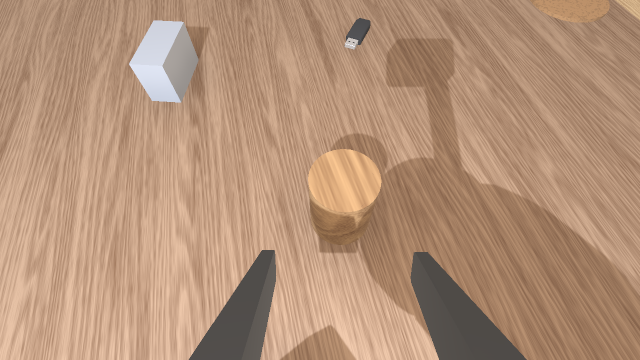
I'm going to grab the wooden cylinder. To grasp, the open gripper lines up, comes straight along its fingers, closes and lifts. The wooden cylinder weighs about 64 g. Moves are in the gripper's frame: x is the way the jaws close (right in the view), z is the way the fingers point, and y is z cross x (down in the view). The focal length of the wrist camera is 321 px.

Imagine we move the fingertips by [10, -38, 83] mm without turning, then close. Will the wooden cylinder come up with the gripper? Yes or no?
No

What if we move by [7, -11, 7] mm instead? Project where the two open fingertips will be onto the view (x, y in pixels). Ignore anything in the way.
[292, 235] and [426, 236]

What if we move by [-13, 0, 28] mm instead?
[259, 233] and [374, 234]
